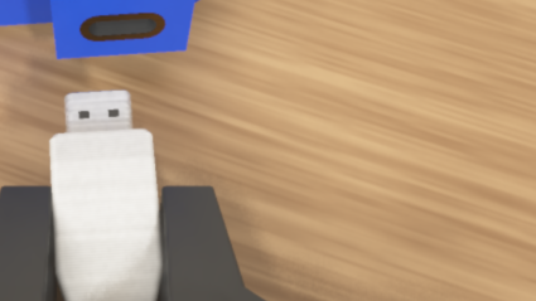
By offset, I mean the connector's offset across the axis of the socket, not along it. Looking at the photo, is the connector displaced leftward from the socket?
Yes
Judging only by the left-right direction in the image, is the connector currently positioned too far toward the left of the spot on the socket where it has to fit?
Yes
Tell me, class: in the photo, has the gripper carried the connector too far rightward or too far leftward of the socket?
It has carried it too far leftward.
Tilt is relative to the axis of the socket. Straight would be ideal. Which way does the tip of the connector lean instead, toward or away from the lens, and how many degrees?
Toward the lens, 2°
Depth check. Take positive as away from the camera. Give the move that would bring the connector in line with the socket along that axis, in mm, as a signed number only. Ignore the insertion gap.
-2
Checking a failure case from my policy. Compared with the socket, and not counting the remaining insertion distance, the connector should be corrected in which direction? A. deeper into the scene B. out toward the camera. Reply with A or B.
B
